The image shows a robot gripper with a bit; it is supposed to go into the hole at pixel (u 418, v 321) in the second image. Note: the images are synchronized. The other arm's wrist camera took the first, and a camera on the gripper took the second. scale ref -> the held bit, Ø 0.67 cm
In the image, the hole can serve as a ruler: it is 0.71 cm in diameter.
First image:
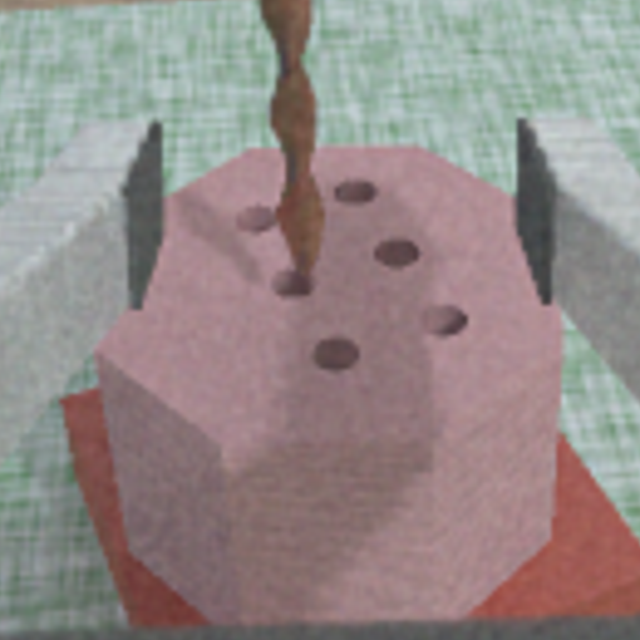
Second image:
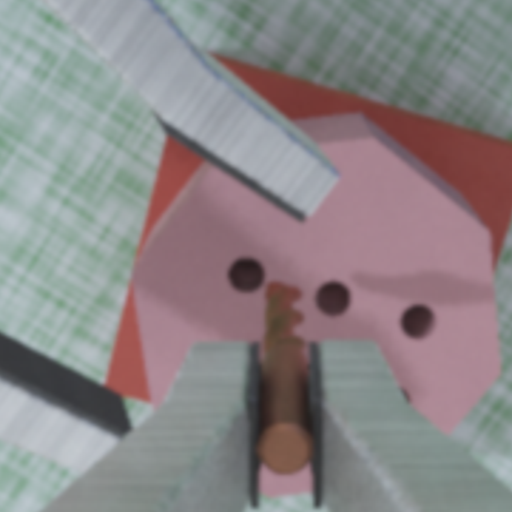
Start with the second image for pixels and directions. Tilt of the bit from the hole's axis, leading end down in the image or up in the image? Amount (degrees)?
0°

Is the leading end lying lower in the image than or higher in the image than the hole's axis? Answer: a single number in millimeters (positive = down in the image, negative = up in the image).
-9.3

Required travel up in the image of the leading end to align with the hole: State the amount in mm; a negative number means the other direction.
-9.3

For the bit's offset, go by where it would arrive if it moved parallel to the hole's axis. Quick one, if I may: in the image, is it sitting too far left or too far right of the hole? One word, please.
left

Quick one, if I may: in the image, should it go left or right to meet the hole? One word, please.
right
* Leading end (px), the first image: (302, 259)
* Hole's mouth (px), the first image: (256, 219)
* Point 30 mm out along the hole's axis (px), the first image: (242, 59)
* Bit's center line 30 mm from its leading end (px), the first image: (290, 80)
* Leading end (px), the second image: (283, 291)
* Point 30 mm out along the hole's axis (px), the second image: (434, 365)
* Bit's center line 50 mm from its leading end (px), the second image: (284, 369)
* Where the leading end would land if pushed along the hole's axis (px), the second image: (283, 275)
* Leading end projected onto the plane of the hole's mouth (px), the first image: (307, 328)

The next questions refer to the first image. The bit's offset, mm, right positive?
6.4 mm
